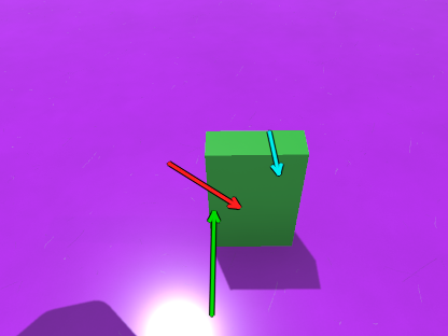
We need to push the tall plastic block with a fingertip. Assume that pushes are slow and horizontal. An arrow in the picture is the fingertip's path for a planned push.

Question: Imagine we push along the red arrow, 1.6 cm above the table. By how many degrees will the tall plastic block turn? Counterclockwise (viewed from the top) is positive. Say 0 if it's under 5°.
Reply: 18
